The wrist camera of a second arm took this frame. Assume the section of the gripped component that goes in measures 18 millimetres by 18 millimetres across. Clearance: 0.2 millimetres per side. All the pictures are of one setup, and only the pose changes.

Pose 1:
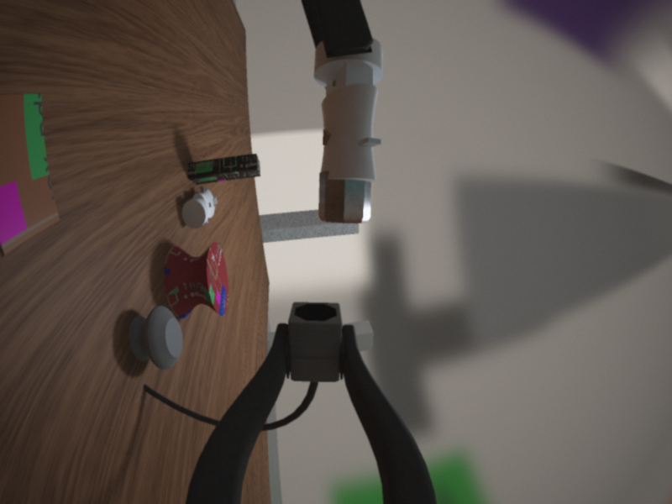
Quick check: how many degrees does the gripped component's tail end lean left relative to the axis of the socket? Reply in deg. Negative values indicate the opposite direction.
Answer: 0

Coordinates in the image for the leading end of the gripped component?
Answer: [343, 221]

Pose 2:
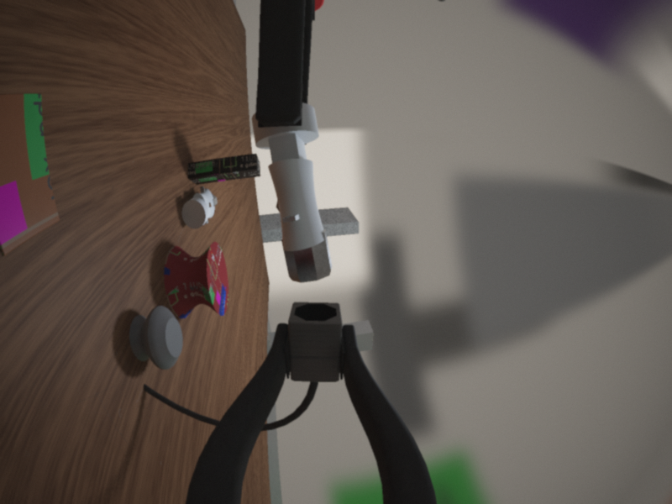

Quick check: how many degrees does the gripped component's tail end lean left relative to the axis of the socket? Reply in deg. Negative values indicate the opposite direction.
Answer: 11

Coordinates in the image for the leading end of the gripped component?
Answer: [311, 275]

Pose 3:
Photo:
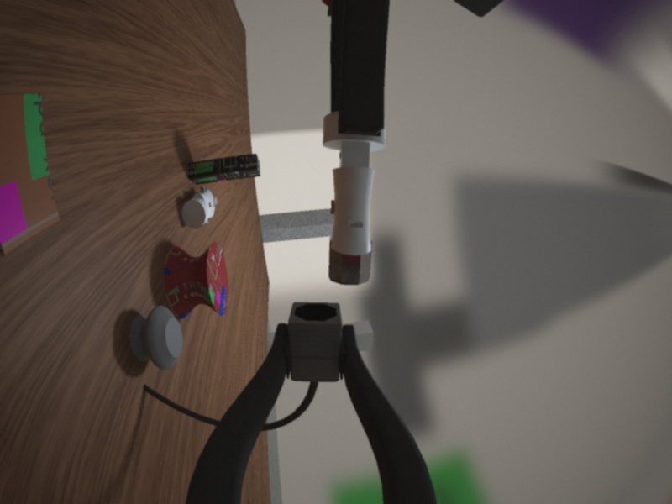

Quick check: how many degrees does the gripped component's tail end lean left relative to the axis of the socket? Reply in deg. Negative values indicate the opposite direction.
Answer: 0

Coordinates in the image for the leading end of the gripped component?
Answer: [348, 279]

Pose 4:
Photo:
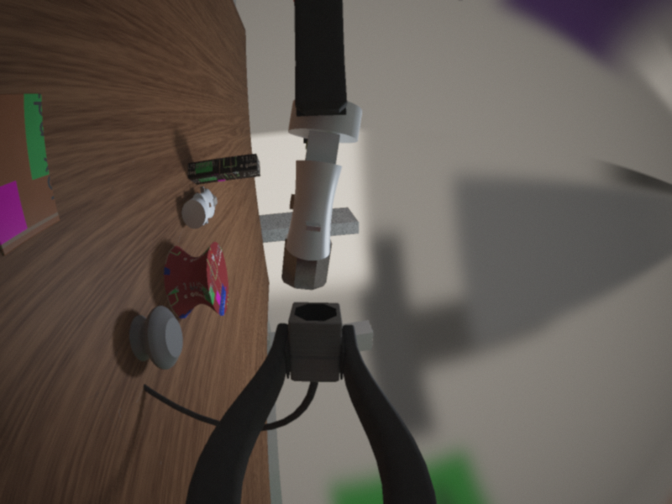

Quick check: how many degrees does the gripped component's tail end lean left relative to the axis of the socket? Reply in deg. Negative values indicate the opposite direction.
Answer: -6

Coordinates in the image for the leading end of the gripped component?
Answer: [303, 281]

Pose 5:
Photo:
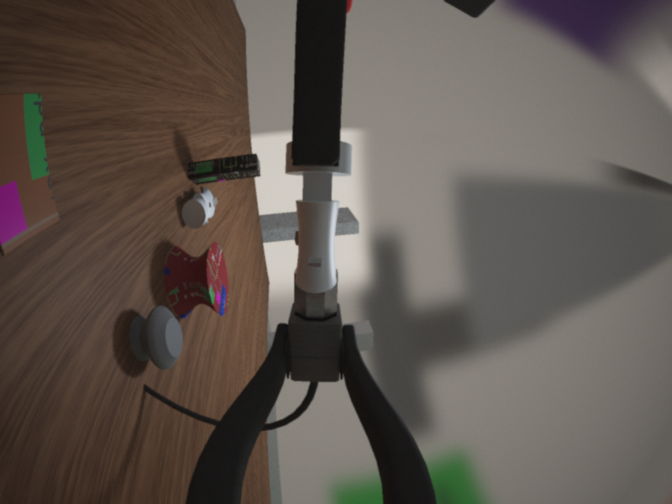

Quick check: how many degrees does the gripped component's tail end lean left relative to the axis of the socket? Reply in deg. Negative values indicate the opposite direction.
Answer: 0

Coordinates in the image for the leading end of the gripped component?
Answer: [315, 310]
